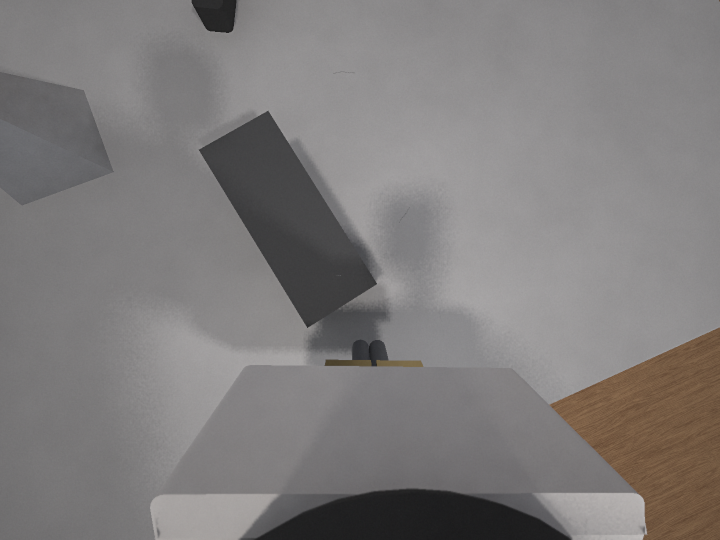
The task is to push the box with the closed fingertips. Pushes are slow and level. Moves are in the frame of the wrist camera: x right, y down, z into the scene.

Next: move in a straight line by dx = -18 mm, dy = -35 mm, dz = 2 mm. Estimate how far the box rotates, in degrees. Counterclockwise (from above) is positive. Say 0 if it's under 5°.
0

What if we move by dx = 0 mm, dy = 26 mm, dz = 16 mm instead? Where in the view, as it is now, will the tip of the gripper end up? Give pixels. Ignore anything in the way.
(367, 390)

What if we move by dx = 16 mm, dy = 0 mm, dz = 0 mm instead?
(397, 354)

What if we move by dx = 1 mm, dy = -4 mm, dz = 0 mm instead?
(369, 346)

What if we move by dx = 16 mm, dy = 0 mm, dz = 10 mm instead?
(395, 349)

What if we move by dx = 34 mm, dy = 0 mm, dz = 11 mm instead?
(427, 348)
